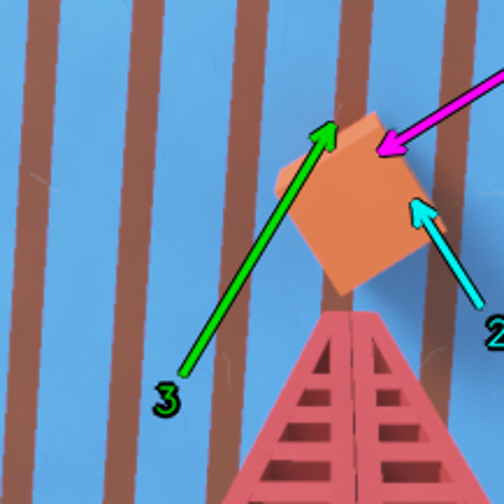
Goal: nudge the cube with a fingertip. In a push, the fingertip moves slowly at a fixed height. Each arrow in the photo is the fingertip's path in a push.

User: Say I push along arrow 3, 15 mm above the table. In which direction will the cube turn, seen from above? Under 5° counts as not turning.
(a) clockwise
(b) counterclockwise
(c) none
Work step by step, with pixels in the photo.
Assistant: The push goes from [183, 373] to [331, 126].
In the photo, it goes mostly up.
The center of mass is at [358, 198].
The push's line passes left of the center of mass.
Pushing up, left of the center of mass, turns it clockwise.
Answer: a
